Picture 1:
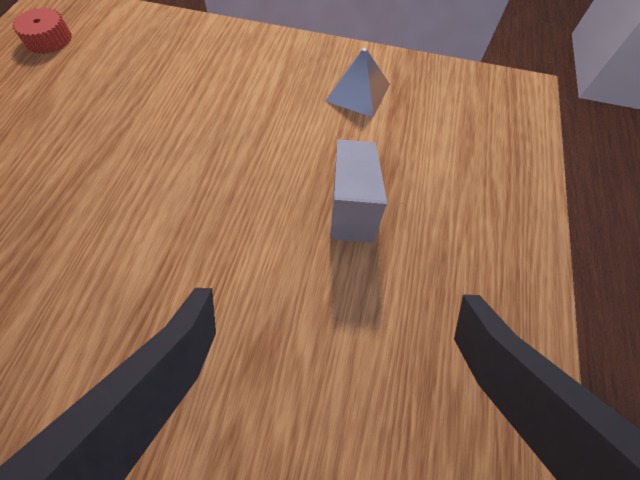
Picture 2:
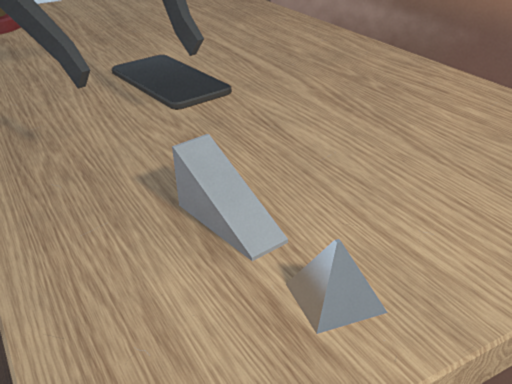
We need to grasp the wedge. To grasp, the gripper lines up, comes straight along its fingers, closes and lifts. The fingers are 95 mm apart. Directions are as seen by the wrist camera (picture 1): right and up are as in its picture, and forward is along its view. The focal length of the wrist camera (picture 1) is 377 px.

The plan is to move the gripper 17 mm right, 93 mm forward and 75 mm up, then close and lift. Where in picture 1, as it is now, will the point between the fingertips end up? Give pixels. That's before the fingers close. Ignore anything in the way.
(357, 167)

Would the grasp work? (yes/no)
yes

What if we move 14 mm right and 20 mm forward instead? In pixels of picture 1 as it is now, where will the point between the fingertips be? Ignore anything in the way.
(367, 305)

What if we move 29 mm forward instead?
(334, 302)

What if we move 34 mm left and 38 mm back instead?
(224, 340)

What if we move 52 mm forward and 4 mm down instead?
(332, 302)
